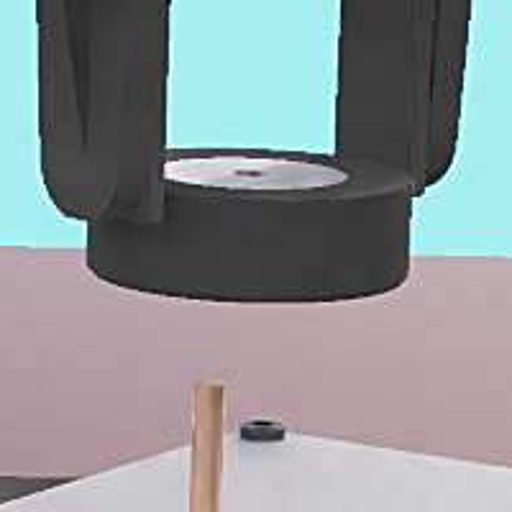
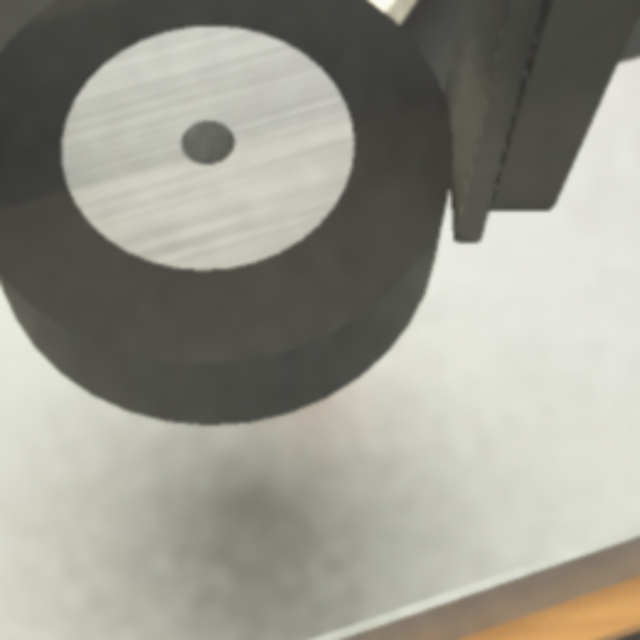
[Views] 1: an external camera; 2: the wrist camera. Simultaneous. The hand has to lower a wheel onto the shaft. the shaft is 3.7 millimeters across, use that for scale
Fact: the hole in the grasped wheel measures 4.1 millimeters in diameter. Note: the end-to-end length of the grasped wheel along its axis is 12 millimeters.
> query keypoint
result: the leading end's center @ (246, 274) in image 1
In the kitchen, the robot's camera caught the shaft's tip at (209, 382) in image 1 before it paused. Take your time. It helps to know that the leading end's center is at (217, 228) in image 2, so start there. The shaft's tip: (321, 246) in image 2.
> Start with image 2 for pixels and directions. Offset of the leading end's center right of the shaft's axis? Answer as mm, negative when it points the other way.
-9.3
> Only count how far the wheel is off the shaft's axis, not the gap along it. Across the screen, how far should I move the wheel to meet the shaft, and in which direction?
9.3 mm to the right
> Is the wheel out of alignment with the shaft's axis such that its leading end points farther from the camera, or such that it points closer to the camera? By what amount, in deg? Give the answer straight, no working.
0°
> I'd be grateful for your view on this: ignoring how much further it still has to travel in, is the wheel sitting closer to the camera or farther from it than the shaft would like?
closer
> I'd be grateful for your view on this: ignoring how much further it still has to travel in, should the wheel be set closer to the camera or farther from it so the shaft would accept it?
farther
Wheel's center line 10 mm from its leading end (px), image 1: (250, 189)
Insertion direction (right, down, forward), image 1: [-0.03, 0.97, 0.23]
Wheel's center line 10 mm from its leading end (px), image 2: (209, 157)
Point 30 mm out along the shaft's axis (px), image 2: (328, 24)
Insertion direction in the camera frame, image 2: [0.00, 0.37, 0.93]
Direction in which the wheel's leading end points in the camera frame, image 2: [0.00, 0.37, 0.93]
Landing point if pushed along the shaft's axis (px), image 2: (225, 291)
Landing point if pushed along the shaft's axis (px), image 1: (243, 367)
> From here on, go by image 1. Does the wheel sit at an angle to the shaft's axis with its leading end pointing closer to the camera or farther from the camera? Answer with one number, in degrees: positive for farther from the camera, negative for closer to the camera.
0
